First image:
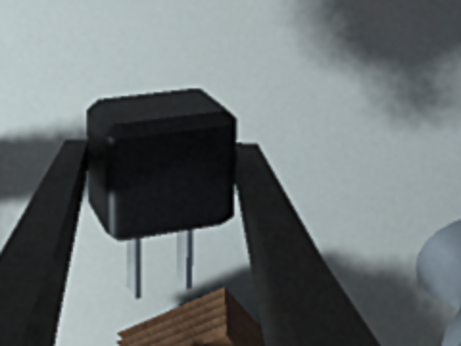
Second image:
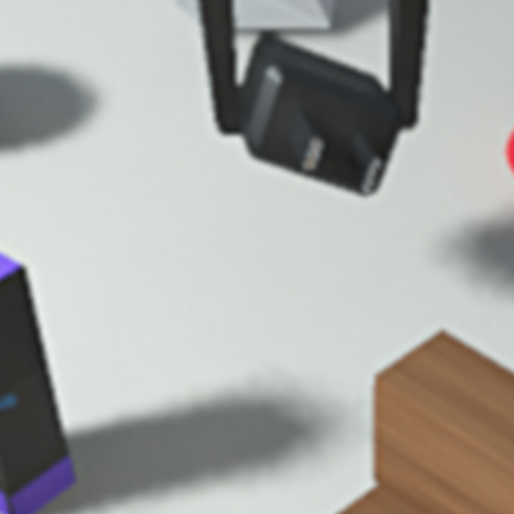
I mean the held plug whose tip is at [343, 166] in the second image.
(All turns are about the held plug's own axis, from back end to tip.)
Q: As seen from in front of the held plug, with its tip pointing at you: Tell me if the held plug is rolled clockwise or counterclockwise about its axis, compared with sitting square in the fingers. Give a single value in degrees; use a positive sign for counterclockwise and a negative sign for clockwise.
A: -21

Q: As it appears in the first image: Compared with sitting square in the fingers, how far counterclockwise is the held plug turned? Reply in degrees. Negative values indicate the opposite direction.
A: 21

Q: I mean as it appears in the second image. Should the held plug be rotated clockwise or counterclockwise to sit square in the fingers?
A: Counterclockwise

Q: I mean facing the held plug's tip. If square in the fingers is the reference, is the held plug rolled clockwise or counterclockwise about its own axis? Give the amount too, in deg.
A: Clockwise, 21°
